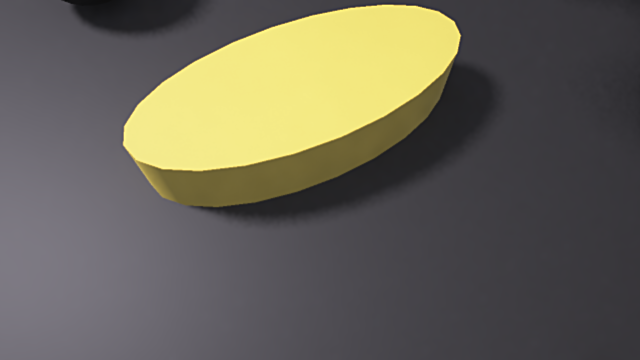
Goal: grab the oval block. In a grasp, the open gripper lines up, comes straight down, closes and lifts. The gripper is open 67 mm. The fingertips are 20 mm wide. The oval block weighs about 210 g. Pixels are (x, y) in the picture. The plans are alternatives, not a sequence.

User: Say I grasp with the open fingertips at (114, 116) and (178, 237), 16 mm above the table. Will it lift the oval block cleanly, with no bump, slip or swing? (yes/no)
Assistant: no

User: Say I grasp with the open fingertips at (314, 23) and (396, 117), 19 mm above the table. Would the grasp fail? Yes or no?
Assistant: Yes

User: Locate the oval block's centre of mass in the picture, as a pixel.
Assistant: (305, 101)

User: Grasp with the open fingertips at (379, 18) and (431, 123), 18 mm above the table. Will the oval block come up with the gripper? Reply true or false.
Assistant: true

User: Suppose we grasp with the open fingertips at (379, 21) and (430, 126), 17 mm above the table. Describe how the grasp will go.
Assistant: It's held firmly, and lifts cleanly.

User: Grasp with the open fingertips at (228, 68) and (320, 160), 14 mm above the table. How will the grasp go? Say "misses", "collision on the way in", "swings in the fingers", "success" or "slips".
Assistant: collision on the way in
